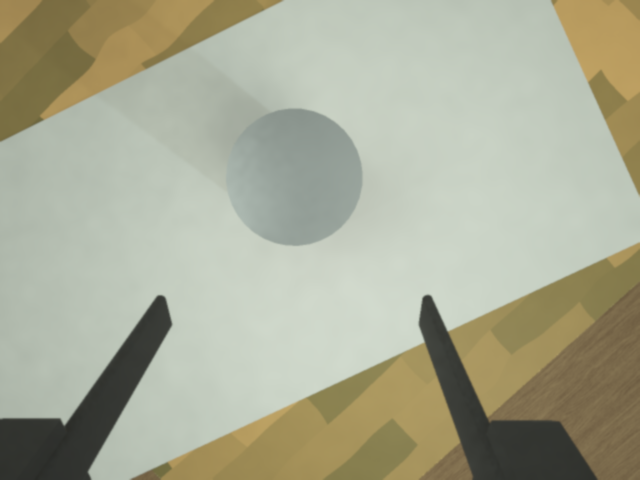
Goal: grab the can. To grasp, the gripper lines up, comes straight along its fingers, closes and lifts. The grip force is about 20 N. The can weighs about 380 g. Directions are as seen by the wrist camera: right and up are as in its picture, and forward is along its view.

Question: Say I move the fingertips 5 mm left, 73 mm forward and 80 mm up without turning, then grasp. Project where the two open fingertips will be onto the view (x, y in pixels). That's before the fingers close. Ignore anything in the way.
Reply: (219, 133) and (372, 132)

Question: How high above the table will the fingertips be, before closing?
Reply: 111 mm

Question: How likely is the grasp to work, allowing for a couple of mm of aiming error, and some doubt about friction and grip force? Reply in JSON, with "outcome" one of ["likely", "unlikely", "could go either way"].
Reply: {"outcome": "could go either way"}
